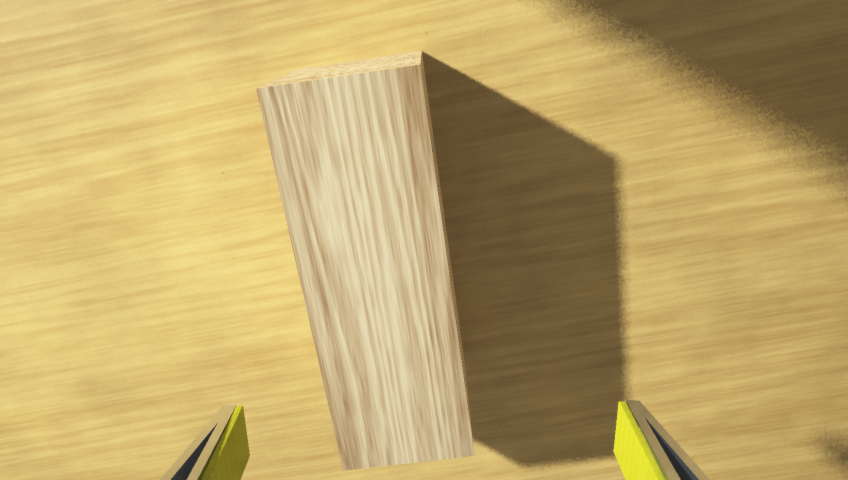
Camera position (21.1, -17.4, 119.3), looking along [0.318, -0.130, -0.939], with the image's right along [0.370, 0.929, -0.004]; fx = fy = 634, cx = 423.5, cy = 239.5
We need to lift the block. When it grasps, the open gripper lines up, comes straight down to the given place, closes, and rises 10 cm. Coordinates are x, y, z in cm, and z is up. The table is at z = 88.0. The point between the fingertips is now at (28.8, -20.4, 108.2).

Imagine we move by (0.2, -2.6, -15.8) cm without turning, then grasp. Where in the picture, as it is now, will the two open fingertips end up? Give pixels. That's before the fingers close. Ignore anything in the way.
(291, 232) and (463, 229)

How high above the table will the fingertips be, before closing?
4.5 cm

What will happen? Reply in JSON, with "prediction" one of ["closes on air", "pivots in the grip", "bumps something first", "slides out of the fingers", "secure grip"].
{"prediction": "secure grip"}
